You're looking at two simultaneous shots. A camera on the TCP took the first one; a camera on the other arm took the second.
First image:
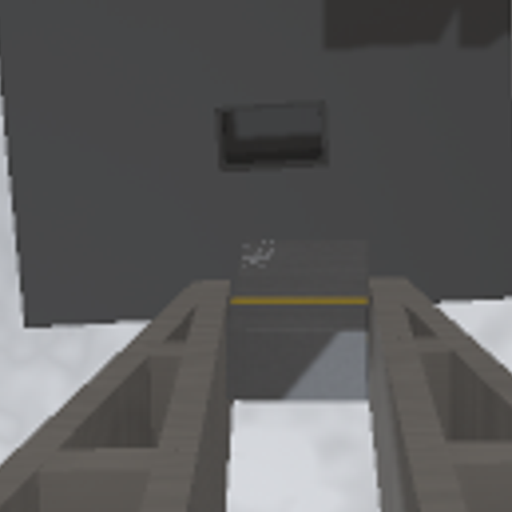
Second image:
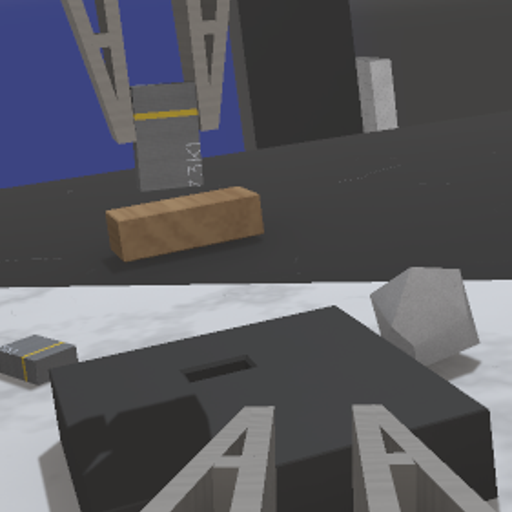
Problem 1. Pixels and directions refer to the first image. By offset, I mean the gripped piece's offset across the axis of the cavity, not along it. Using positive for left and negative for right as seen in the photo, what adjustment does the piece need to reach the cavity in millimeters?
+4.7 mm

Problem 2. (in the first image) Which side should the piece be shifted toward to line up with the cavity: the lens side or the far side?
the lens side

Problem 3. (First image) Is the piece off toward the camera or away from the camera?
away from the camera

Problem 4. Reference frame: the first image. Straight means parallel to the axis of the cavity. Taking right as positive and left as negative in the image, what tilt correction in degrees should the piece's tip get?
-3°

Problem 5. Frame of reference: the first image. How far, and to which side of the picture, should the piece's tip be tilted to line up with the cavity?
3° to the left

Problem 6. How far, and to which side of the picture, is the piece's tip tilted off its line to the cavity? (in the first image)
3° to the right
